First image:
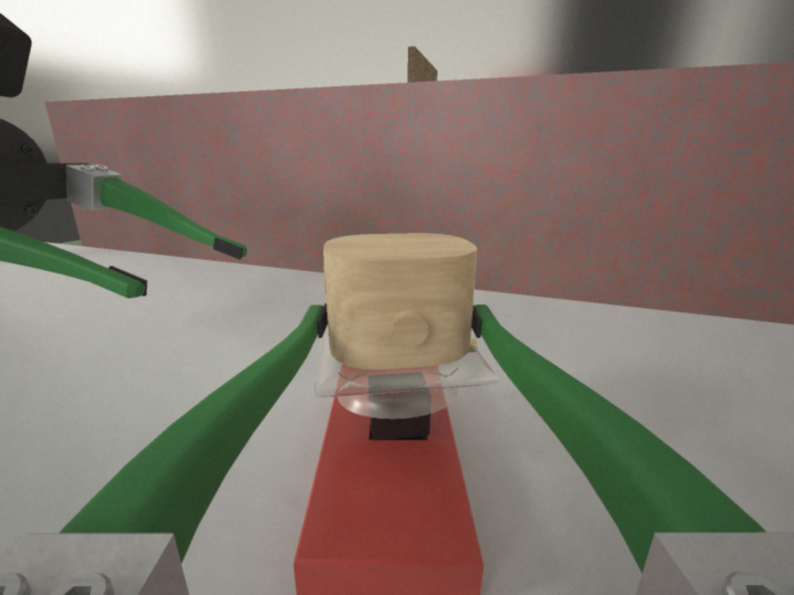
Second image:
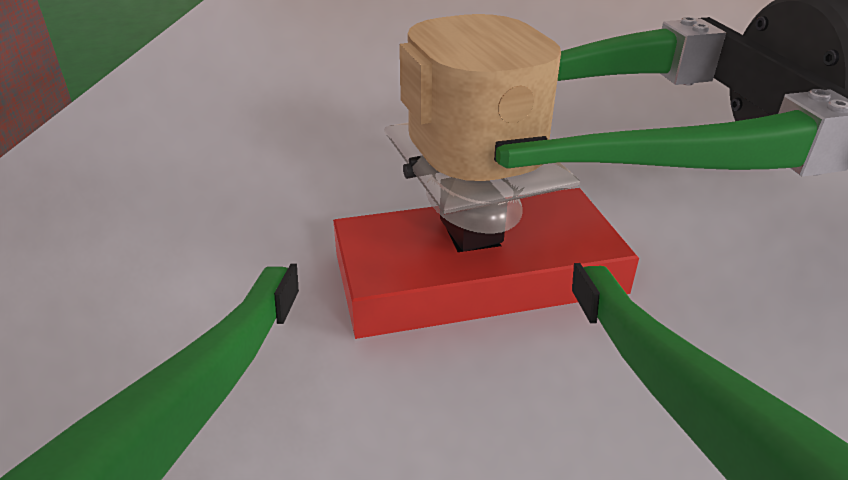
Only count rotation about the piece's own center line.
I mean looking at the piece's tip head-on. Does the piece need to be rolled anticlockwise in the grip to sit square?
Yes
